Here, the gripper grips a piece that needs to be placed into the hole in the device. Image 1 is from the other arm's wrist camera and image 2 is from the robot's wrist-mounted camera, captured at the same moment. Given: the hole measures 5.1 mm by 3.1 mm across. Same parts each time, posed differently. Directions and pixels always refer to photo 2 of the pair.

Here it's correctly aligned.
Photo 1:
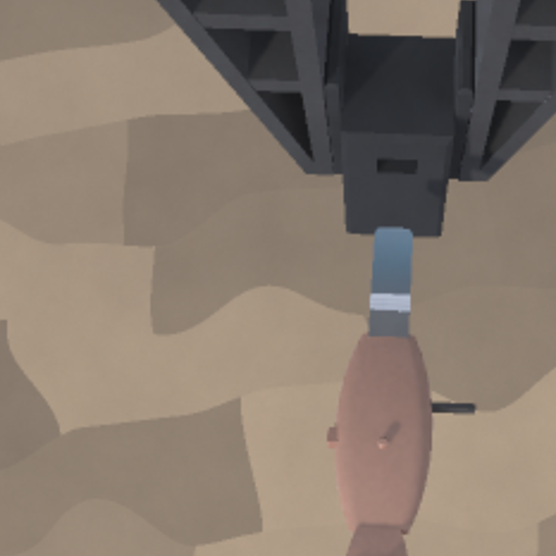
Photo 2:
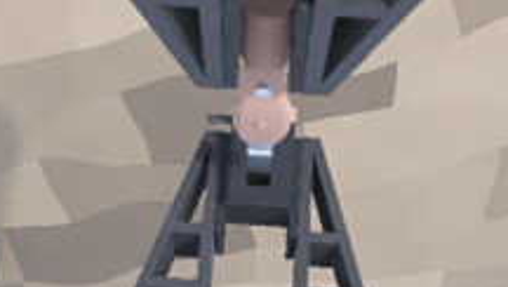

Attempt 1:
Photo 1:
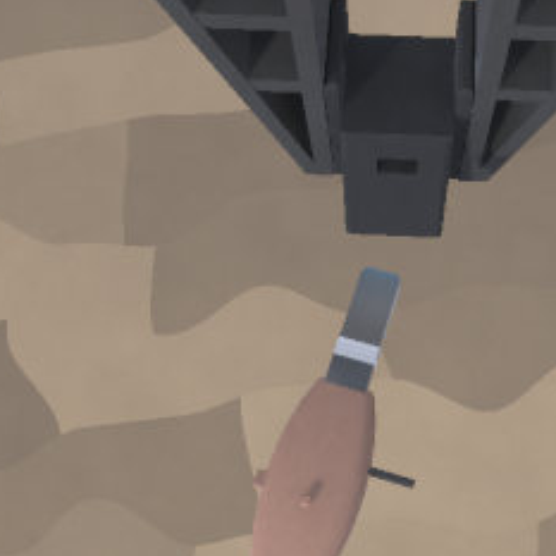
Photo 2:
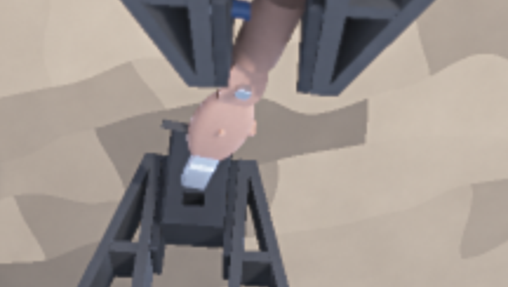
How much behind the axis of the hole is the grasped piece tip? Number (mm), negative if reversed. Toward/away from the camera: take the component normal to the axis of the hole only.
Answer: -3
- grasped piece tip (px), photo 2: [192, 182]

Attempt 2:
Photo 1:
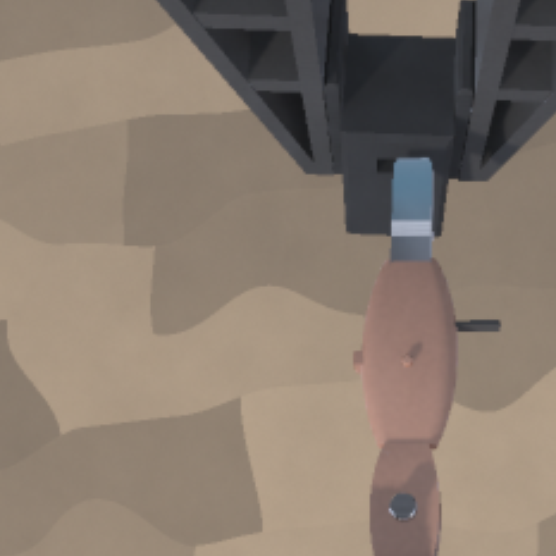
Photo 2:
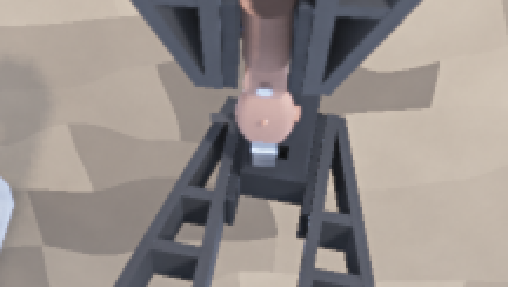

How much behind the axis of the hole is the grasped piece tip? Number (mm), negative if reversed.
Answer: -3
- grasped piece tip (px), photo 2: [264, 162]

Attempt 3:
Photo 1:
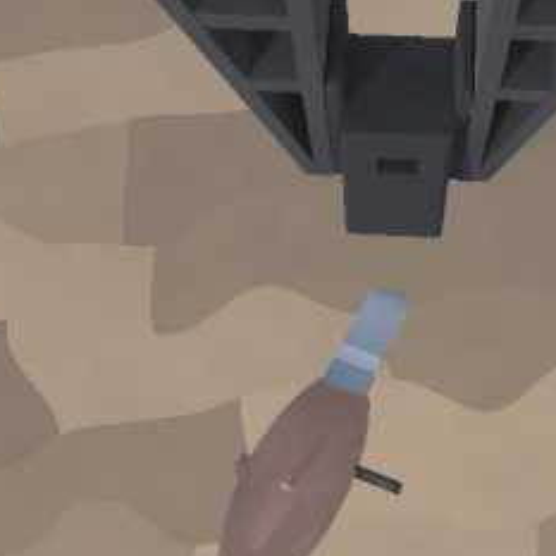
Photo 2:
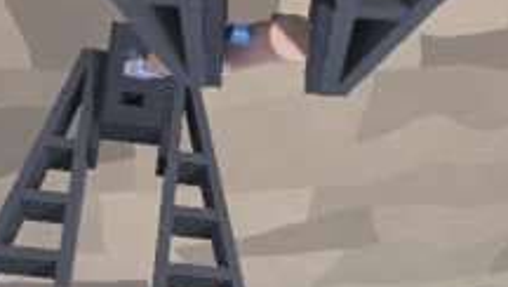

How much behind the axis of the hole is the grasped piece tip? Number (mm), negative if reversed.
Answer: 0
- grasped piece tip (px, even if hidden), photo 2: [133, 70]

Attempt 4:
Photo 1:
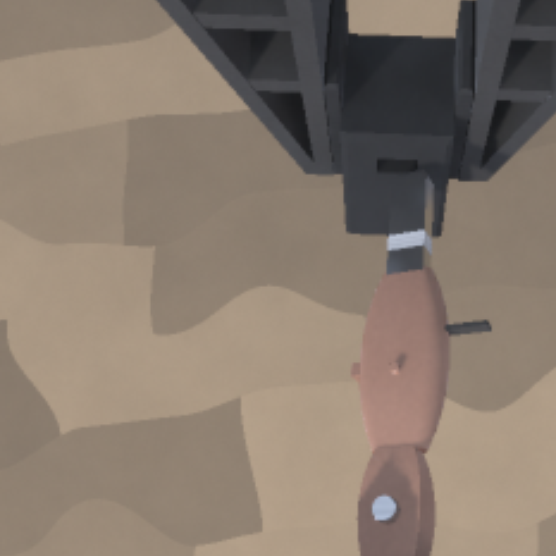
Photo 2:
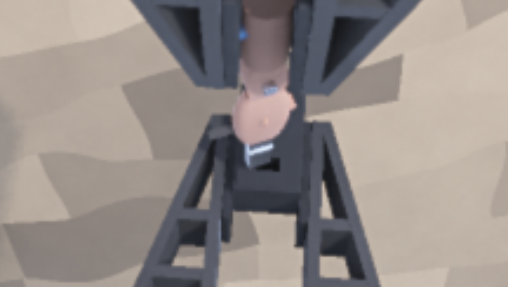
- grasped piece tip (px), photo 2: [257, 160]

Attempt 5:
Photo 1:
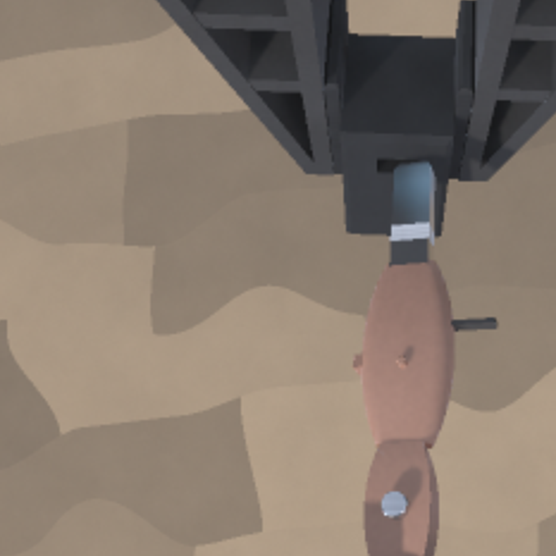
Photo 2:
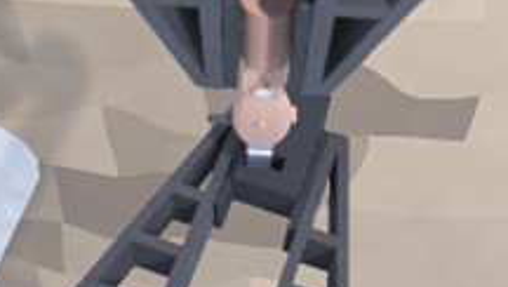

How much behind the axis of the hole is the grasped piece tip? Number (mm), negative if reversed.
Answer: -1
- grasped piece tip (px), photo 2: [259, 163]
